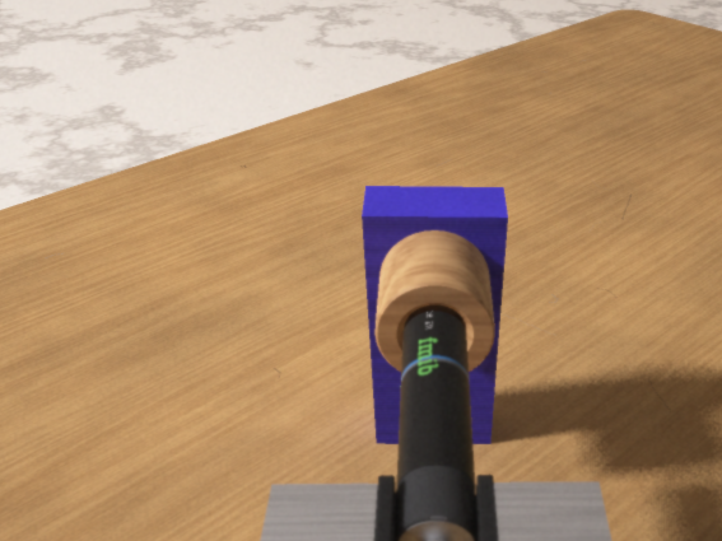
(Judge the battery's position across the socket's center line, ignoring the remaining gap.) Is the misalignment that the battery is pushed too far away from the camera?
No
